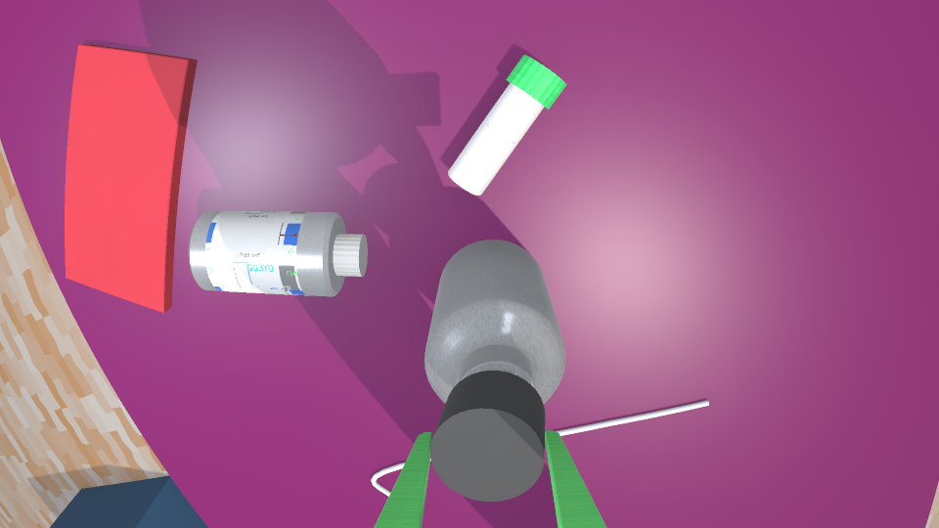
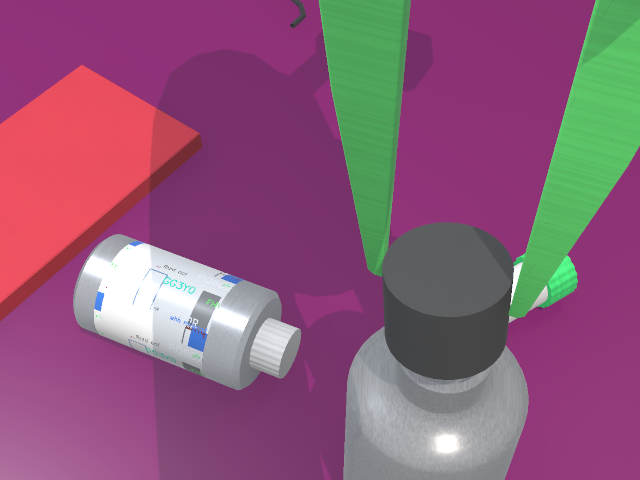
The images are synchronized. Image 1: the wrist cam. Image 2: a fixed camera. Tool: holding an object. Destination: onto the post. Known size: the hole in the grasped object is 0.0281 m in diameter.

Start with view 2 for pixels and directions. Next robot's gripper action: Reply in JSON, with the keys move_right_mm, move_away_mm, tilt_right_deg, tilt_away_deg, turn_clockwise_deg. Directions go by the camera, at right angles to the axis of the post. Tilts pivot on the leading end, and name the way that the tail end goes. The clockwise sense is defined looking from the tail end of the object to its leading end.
{"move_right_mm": 0.9, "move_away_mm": 0.8, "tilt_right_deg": 6, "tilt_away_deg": -6, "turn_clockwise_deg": 0}
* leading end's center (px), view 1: (494, 415)
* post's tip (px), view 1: (496, 396)
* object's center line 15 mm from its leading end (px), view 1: (490, 439)
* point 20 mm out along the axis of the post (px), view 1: (498, 431)
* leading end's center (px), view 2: (445, 331)
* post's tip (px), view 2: (445, 349)
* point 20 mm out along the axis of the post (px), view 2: (453, 308)
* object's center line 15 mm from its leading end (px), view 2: (446, 294)
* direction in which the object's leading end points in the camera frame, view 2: [0.07, 0.71, 0.71]
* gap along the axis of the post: 10 mm
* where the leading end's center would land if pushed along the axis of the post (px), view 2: (441, 351)
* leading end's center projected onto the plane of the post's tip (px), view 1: (494, 398)

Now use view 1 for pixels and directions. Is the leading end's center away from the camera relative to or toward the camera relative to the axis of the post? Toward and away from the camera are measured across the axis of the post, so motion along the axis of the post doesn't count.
away

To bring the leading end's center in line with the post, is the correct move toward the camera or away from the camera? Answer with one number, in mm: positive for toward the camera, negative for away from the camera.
1
